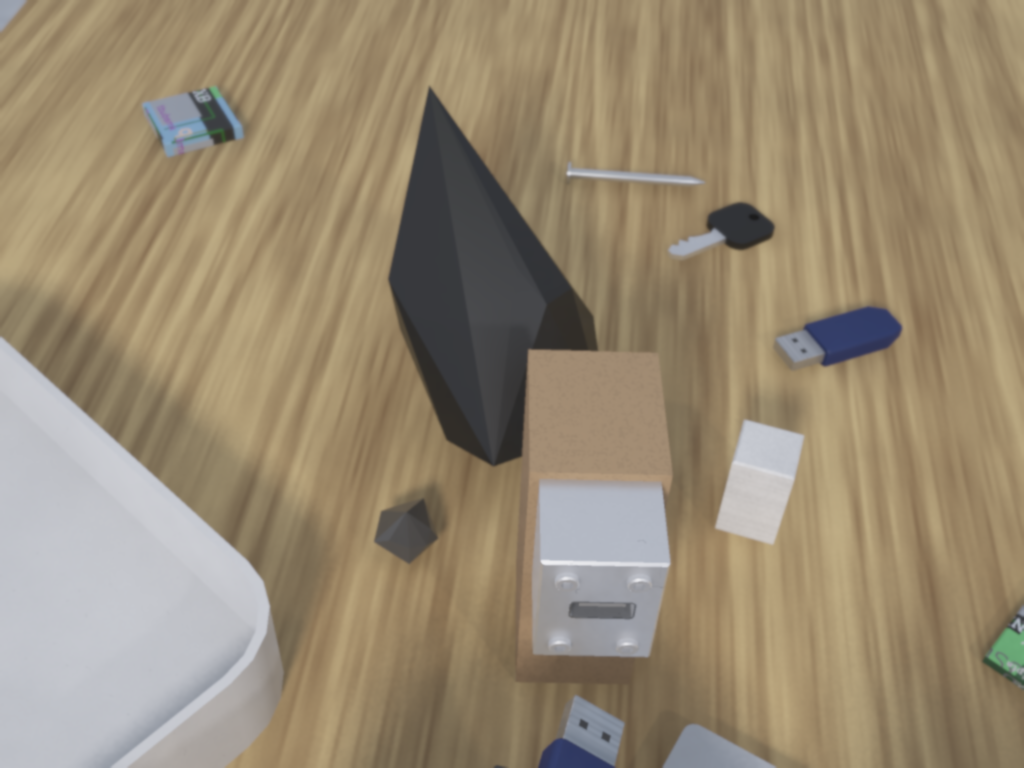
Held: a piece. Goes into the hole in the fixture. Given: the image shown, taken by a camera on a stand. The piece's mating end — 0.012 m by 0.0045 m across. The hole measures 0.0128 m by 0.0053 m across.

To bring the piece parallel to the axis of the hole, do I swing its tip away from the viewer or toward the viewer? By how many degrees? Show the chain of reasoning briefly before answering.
If it were straight, the piece would be seen about 62° from end-on
It's seen about 53° from end-on
Its rear end leans 62 - 53 = 9° toward the viewer, so its tip points away from the viewer
So: 9 deg toward

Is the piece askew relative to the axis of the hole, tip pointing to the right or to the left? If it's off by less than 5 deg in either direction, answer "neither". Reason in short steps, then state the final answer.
Tip at [595, 713]
10 mm back along its center line: [584, 753]
If it were straight, that would be at [597, 758]
The difference has a component of 12.4 px to the left
At about 5.02 px/mm, that's 12.4 / 5.02 = 2.5 mm
Its rear end leans asin(2.5 / 10) = 14° that way, so its tip points to the right
So: right

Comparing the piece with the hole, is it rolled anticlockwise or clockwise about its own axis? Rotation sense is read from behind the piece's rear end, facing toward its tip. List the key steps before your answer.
Across its tip, its midline runs from [570, 698] to [619, 727]
Matched to the hole, that would run from [566, 705] to [623, 720]
So it's rolled about 25° clockwise
So: clockwise

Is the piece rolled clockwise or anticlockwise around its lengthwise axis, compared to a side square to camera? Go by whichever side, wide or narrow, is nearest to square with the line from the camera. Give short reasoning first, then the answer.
Across its tip, its midline runs from [570, 698] to [619, 727]
Square to the camera, that would run from [567, 704] to [623, 721]
So it's rolled about 21° clockwise
So: clockwise

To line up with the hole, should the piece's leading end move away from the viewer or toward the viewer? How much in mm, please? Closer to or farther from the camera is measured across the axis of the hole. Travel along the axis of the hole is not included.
15.2 mm toward

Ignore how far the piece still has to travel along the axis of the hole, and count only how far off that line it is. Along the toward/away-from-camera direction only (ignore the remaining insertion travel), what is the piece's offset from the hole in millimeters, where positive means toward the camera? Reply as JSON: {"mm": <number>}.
{"mm": -15.2}

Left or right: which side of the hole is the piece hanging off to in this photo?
left

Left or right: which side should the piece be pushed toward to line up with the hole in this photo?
right
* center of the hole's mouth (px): [602, 610]
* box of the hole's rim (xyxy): [570, 602, 634, 617]
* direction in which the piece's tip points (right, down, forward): [0.26, -0.58, 0.77]
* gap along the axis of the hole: 14.8 mm
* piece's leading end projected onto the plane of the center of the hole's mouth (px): [592, 649]
